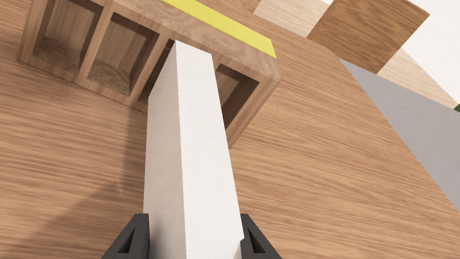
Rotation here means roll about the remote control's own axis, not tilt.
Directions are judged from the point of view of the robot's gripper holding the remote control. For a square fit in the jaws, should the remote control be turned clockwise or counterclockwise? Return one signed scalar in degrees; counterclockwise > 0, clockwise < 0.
25

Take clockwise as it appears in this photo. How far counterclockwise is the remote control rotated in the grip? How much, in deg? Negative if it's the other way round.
-25

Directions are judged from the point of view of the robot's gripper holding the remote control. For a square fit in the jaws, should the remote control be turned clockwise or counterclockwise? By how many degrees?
Counterclockwise, 25°

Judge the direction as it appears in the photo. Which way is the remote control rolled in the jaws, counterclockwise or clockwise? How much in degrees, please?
Clockwise, 25°
